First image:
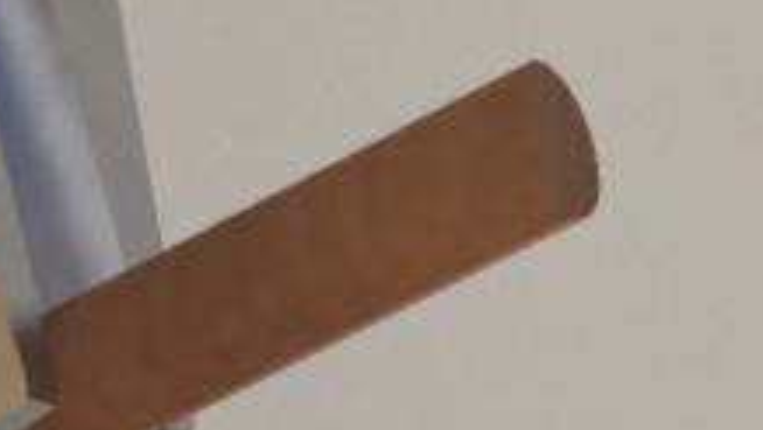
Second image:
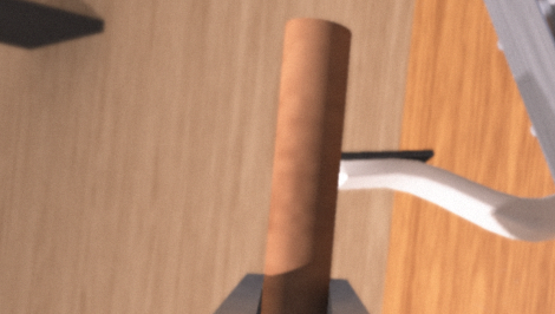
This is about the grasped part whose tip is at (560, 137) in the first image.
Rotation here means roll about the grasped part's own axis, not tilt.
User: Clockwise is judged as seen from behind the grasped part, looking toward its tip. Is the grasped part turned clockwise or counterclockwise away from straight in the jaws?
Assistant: counterclockwise

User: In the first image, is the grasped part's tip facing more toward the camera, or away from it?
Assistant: toward
